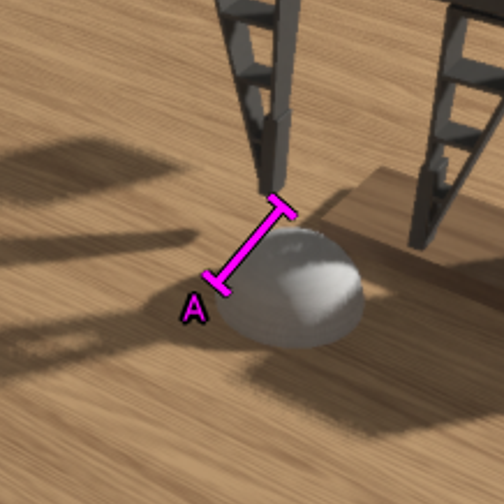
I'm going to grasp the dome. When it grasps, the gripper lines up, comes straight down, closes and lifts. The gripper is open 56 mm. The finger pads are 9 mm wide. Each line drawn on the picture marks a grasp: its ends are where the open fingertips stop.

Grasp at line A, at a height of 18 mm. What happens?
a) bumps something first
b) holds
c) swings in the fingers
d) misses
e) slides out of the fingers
e
